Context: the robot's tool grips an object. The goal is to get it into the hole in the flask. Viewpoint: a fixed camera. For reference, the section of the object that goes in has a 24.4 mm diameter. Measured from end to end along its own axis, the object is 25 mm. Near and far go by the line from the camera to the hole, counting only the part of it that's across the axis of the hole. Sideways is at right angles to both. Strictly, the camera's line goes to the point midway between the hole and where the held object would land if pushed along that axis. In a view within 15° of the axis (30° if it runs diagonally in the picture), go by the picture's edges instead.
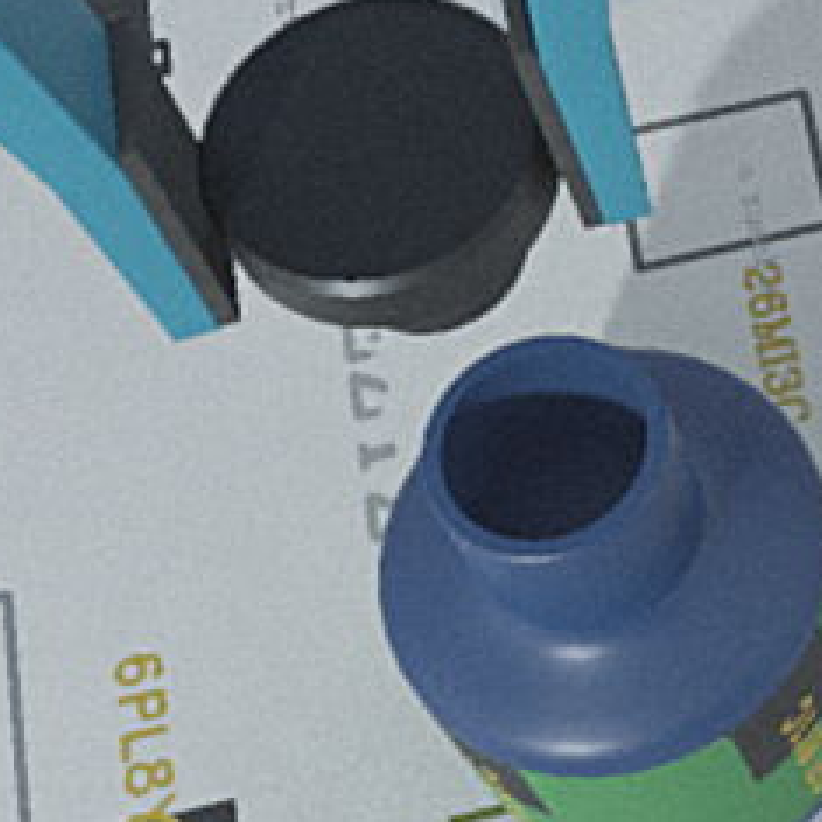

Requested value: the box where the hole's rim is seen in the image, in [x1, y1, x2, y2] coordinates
[439, 350, 647, 540]
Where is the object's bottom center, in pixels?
[433, 249]
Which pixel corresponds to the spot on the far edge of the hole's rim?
[498, 365]
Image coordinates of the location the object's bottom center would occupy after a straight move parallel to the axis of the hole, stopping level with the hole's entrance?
[544, 444]
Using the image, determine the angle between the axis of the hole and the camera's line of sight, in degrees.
27
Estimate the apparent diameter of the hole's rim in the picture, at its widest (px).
213
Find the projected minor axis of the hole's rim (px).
183
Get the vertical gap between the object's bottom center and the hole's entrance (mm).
51.9
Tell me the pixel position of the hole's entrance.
[543, 444]
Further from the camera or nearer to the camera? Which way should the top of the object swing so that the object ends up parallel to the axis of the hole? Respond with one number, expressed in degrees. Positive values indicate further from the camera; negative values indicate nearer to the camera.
0
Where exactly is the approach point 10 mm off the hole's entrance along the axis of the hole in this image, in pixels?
[524, 410]
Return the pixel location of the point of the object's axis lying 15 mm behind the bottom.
[395, 181]
